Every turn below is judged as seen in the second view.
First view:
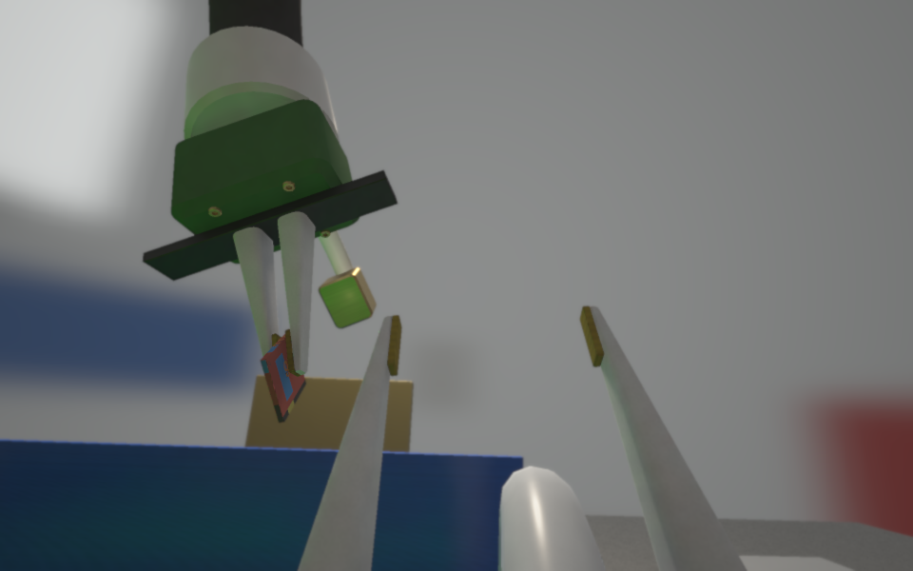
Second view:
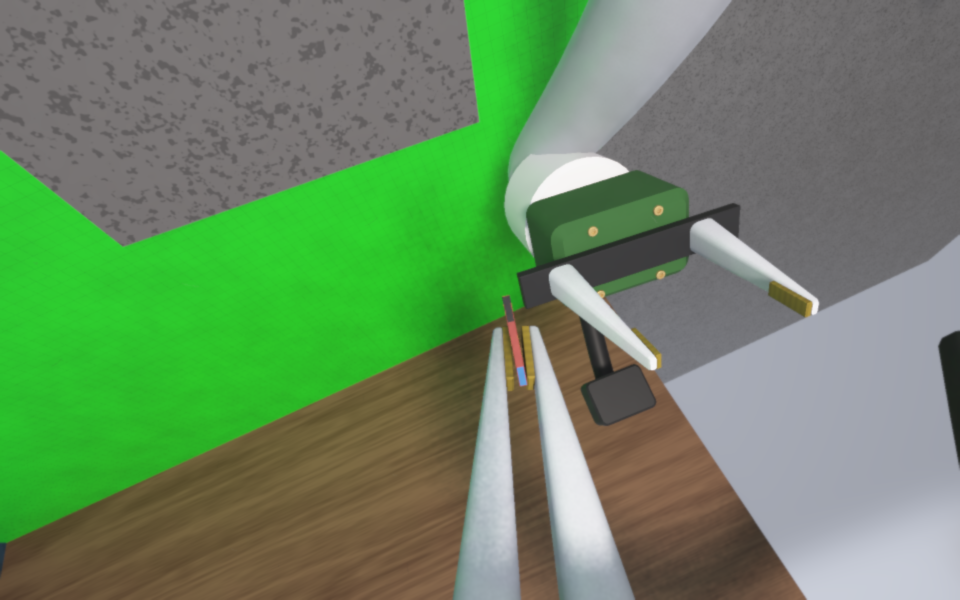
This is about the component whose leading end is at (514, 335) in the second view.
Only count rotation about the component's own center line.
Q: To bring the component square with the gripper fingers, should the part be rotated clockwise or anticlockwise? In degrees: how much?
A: Clockwise, 8.4 degrees
